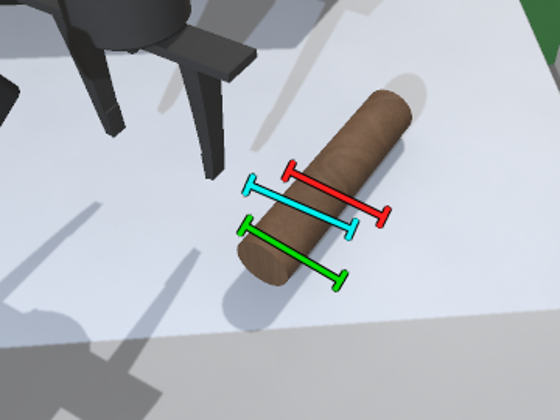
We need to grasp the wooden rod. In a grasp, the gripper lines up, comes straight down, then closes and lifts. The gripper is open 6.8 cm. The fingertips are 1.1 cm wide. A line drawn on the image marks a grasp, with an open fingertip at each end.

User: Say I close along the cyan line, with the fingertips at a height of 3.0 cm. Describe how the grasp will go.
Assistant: It slips out of the fingers as they lift.
